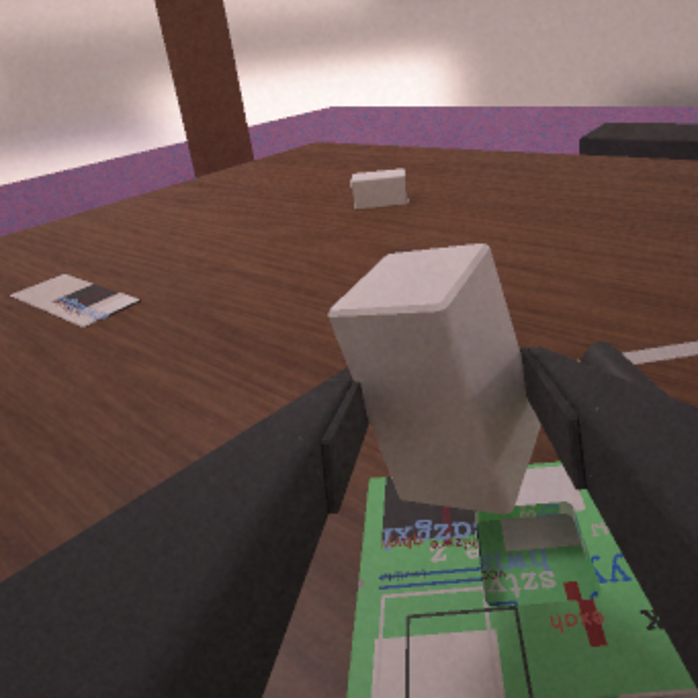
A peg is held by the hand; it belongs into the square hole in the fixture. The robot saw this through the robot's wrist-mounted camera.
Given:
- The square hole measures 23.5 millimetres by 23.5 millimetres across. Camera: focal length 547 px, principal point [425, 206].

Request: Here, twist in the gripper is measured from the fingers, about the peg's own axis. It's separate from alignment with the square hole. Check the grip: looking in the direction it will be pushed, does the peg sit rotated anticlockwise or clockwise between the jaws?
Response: It sits rotated clockwise between the jaws.
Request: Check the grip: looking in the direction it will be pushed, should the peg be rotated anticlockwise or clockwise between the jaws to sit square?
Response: It should be rotated anticlockwise between the jaws.
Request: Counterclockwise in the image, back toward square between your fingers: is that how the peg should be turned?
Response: Yes
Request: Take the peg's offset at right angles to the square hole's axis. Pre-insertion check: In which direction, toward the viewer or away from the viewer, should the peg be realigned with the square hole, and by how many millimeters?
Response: Away from the viewer, 6.0 mm
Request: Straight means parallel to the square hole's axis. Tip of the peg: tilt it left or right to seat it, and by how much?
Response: Left by 12°
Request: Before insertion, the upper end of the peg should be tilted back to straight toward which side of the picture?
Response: Right
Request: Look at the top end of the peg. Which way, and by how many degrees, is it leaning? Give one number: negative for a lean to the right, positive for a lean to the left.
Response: +12°
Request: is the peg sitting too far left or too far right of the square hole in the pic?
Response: too far left
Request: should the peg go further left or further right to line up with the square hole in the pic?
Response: further right
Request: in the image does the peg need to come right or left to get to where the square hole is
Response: right
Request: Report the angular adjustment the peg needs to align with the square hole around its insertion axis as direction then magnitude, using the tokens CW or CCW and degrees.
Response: CCW 26
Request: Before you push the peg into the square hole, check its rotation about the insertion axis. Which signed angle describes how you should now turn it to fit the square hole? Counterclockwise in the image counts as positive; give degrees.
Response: +26°
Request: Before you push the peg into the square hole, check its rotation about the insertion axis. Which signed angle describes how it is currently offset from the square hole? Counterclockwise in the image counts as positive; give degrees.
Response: -26°
